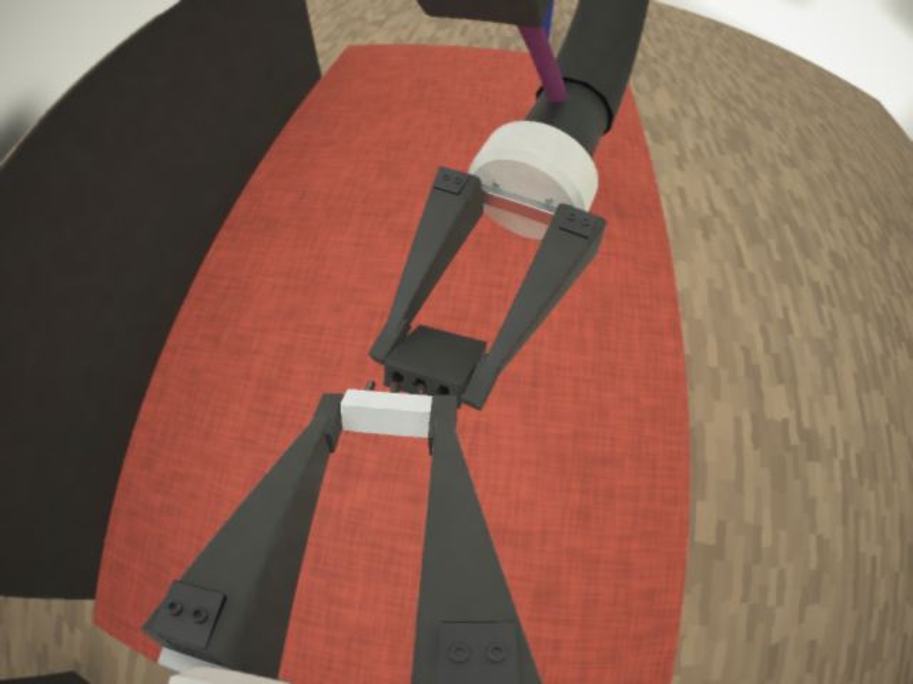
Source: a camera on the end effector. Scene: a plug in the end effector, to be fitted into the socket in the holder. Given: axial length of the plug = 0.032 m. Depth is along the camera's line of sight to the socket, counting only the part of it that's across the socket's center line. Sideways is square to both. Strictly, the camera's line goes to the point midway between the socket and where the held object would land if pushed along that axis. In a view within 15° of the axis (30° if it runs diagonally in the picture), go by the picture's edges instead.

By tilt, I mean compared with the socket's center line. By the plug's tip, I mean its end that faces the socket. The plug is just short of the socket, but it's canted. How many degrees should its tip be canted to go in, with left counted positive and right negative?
-11°
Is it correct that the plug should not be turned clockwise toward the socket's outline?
No
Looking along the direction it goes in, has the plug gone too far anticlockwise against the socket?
Yes
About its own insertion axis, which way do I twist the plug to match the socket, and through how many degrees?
Clockwise, through 5 degrees.
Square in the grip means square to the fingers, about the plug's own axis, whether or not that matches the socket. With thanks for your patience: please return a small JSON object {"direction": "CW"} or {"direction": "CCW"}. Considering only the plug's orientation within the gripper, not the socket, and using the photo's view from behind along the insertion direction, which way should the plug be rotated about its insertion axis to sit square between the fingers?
{"direction": "CCW"}
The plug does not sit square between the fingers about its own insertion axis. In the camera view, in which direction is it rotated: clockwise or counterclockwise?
Clockwise
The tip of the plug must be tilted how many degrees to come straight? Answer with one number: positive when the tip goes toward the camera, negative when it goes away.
+13°
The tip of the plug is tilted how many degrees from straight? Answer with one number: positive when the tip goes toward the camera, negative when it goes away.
-13°
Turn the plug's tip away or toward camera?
toward
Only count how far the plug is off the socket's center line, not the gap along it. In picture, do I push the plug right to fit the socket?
Yes
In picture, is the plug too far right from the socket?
No
